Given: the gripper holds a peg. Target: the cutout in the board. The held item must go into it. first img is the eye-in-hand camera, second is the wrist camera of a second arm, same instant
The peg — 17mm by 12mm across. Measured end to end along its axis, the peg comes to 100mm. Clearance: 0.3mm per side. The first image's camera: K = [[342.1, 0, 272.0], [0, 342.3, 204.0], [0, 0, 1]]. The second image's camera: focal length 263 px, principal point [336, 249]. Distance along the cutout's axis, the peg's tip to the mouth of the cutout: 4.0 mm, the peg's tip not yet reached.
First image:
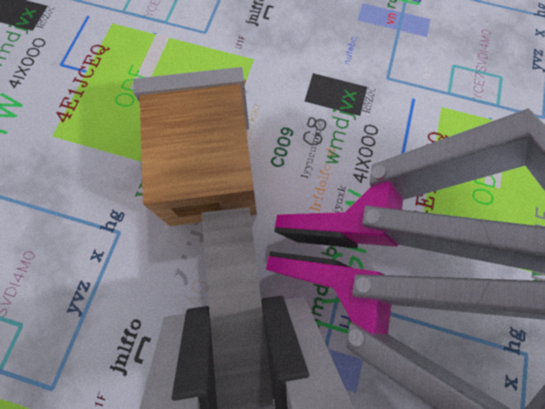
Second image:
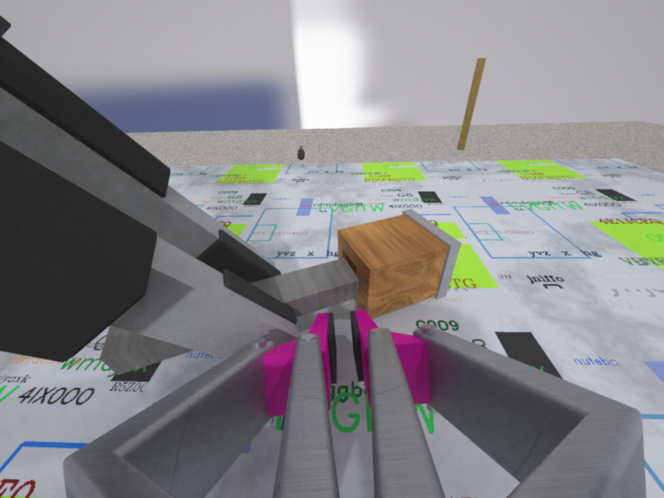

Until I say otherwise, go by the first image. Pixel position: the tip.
[226, 214]
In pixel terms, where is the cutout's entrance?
[197, 209]
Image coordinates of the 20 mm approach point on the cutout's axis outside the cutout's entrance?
[202, 262]
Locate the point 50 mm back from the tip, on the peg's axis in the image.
[241, 359]
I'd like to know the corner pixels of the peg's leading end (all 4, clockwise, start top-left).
[201, 212], [249, 207], [248, 216], [205, 221]
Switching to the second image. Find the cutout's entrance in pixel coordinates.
[349, 266]
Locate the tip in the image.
[350, 277]
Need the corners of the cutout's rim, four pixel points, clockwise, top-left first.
[342, 248], [356, 267], [356, 285], [342, 266]
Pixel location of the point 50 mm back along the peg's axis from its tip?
[247, 307]
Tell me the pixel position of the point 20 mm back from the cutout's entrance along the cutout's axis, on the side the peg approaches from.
[313, 276]
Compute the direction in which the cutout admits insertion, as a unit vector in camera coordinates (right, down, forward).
[0.93, -0.24, 0.29]
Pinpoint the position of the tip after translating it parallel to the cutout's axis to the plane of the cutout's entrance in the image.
[358, 275]
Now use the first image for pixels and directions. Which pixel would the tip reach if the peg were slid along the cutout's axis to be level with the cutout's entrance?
[225, 204]
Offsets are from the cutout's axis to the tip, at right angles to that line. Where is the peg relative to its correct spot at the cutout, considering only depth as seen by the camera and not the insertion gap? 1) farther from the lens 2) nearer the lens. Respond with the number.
2
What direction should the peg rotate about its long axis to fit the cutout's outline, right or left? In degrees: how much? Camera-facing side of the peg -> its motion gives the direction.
Left, 4°
